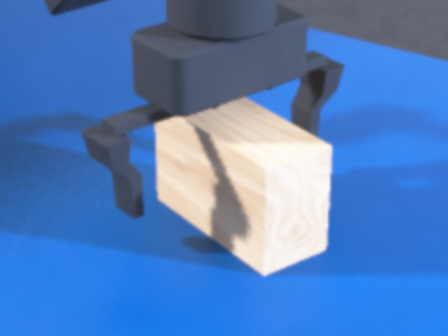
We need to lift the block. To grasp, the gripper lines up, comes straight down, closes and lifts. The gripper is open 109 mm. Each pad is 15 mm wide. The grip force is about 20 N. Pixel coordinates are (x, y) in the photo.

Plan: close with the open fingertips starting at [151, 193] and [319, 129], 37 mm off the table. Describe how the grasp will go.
It's held firmly, and lifts cleanly.
